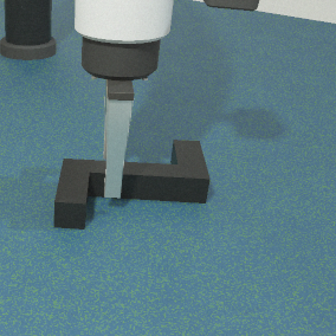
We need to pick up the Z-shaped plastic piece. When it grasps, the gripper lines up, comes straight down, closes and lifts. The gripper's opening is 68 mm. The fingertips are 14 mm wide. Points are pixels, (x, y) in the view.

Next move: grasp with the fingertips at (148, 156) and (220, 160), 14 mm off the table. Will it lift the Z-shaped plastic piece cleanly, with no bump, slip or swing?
Yes
